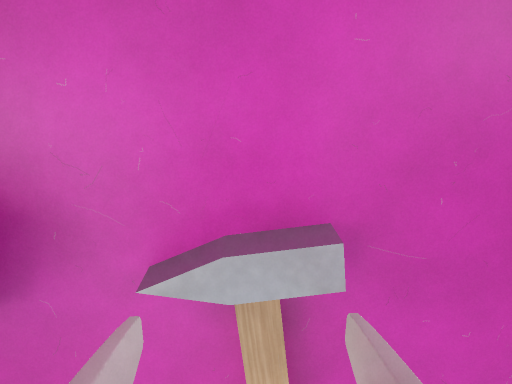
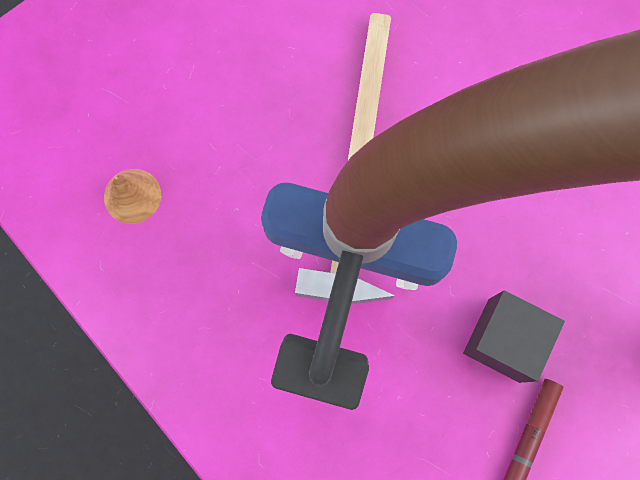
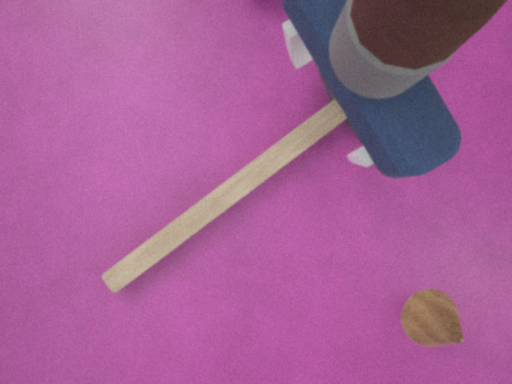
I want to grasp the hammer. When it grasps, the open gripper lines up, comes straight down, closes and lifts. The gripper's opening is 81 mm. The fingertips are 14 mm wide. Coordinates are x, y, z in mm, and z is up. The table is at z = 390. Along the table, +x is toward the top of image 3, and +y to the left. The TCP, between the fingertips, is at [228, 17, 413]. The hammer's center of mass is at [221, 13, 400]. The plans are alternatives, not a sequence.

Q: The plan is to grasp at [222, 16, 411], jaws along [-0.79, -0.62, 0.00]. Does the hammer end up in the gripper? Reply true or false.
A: false

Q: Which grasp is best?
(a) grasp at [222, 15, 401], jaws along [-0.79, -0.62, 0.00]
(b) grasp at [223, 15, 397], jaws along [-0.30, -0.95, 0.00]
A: (a)

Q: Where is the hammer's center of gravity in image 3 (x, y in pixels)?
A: [331, 119]

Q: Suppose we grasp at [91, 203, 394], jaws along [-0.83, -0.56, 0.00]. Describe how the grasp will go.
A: It swings in the fingers, since they grip too far from its center of mass.

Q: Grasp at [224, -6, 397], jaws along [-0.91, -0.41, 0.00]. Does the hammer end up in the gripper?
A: No

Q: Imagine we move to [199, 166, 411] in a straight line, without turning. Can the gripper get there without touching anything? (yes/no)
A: yes

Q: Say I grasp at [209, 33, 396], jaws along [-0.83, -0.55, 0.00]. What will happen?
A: It's held firmly, and lifts cleanly.

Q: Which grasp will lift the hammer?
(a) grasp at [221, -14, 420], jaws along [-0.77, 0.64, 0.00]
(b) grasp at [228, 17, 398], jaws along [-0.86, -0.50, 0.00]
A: (b)

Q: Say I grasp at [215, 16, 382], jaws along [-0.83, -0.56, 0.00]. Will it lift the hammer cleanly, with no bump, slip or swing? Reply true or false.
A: false
